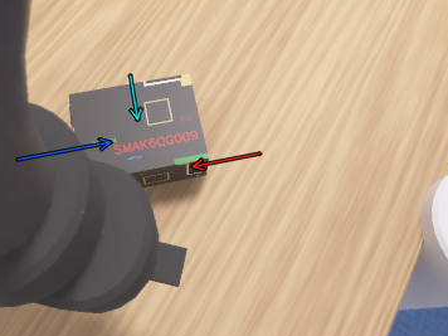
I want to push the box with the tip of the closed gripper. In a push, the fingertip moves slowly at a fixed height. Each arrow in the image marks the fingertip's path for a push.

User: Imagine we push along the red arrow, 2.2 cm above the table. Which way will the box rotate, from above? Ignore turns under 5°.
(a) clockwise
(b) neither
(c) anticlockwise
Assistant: a
